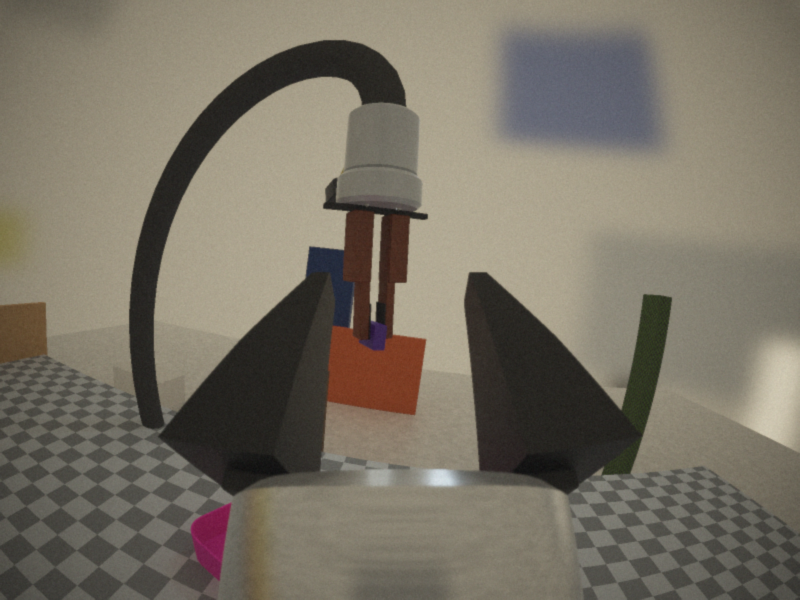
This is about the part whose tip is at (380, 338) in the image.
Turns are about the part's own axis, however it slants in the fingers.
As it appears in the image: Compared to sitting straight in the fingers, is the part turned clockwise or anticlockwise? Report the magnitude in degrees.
5.1 degrees clockwise

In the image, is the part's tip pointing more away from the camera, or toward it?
Toward

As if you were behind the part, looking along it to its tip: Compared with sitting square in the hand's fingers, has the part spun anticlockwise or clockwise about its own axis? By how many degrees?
5.1 degrees anticlockwise

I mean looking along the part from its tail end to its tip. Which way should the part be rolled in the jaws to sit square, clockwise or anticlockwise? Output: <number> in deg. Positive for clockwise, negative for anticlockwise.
5.1
